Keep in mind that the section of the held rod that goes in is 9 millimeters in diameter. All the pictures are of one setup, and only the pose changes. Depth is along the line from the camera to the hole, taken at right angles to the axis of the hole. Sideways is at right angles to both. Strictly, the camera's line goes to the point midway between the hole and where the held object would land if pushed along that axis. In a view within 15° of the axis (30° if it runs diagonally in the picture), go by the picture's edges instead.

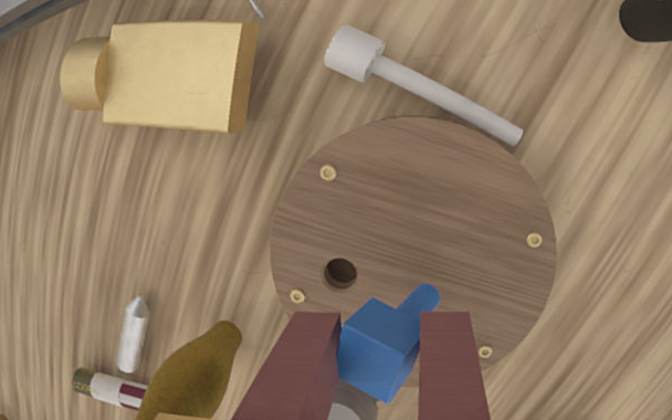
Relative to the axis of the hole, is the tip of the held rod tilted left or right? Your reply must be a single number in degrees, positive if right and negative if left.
+19.9
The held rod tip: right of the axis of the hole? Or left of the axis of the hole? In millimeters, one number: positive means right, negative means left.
+30.2

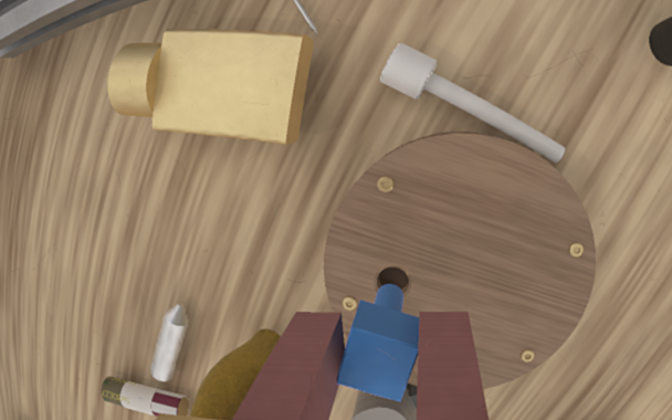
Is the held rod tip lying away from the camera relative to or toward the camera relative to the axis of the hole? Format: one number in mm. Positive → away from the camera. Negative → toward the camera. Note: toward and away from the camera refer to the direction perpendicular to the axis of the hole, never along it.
0.0
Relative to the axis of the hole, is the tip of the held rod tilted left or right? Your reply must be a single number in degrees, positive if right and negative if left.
0.0
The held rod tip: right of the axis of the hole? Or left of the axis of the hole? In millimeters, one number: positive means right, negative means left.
0.0

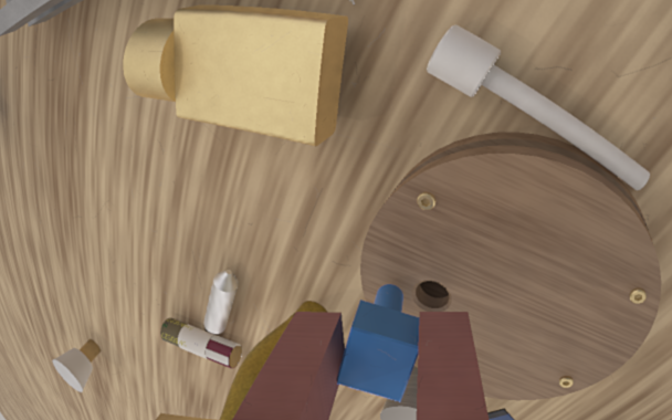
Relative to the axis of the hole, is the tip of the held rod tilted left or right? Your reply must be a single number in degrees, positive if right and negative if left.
-7.4
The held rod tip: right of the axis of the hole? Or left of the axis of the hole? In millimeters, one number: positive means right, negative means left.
-12.6

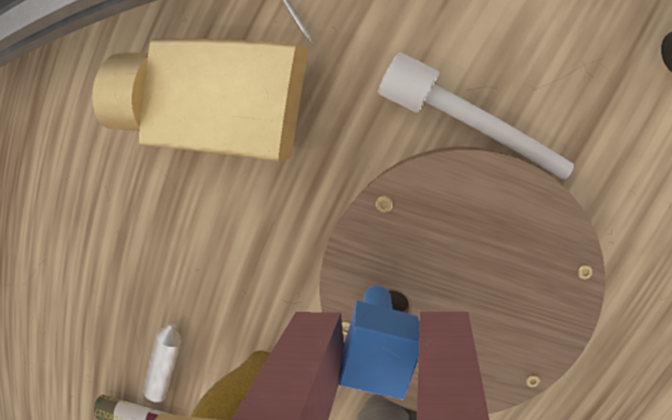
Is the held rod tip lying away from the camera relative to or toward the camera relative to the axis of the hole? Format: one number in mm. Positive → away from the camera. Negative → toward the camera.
-2.9
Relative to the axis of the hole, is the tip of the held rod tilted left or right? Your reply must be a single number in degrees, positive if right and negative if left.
-6.4
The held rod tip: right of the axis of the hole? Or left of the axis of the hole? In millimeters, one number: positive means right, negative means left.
-5.6

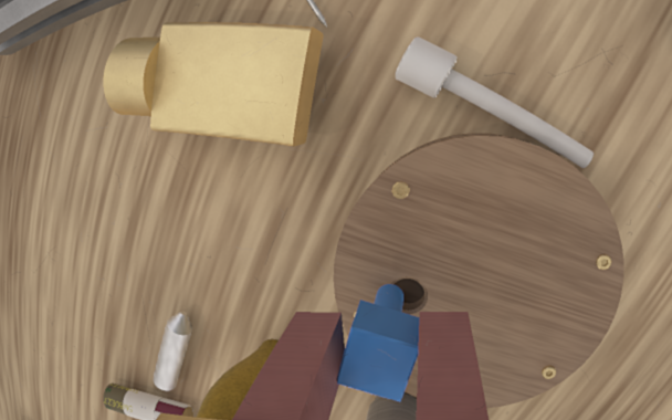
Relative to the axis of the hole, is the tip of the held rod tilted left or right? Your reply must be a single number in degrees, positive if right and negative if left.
-1.5
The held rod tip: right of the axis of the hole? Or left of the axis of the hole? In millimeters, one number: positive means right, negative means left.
-5.6

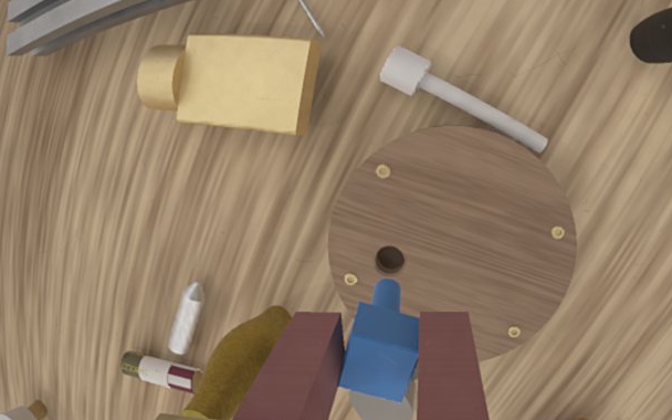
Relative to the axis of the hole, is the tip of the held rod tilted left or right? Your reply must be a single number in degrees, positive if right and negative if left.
-4.9
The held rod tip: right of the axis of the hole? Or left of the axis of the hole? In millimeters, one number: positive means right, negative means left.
+2.9

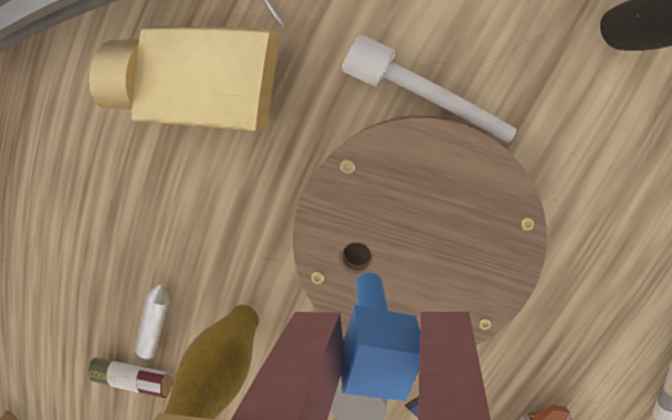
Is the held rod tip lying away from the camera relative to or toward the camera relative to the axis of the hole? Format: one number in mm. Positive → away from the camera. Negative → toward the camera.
-2.7
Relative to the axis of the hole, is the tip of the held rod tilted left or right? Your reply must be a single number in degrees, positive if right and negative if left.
-9.4
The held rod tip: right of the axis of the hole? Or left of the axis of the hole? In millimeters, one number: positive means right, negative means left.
+6.1

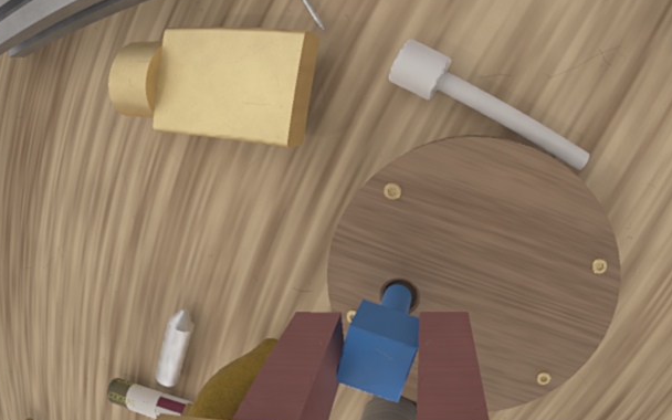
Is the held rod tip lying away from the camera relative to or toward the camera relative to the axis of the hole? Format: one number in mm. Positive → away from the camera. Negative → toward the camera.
-0.2
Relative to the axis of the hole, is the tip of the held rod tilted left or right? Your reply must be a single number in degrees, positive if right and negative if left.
0.0
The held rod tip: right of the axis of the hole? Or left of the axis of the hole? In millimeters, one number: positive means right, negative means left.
-0.5
